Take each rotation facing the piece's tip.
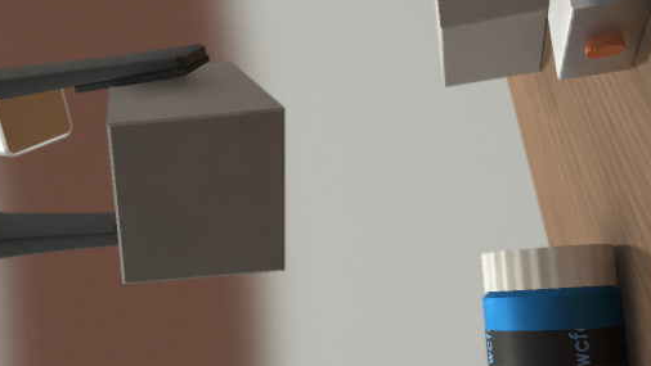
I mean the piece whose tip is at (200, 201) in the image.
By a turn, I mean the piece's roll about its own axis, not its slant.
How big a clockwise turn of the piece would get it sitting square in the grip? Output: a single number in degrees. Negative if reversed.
-9
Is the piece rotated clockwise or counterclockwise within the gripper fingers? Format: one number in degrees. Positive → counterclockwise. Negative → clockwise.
-9
